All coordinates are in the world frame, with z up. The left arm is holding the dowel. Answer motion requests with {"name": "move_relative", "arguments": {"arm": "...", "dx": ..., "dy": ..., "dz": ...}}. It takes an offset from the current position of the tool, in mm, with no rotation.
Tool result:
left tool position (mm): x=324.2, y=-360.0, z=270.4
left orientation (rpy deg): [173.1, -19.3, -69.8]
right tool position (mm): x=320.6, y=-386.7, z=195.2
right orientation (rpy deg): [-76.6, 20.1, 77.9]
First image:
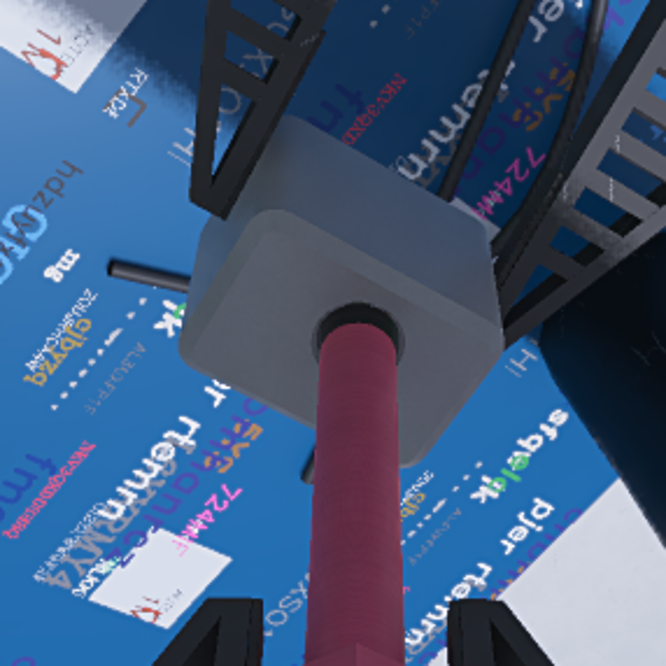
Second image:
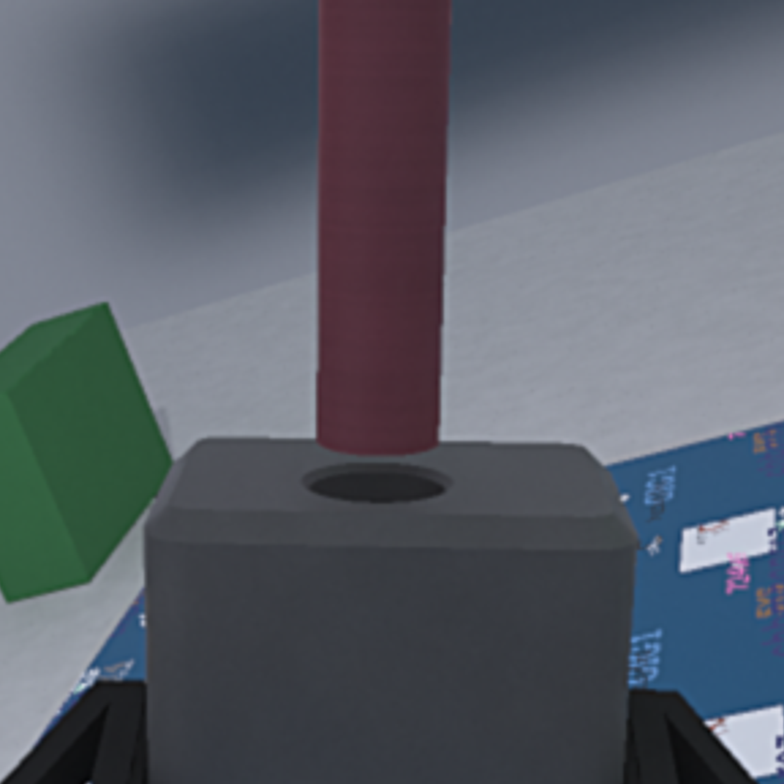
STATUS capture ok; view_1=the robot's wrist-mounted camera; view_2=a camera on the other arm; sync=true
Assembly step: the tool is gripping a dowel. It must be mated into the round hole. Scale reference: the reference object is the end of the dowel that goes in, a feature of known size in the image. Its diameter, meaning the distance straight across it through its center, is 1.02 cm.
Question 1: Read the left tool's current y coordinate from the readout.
-360.0

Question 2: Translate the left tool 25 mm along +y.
{"name": "move_relative", "arguments": {"arm": "left", "dx": 0.0, "dy": 25.0, "dz": 0.0}}
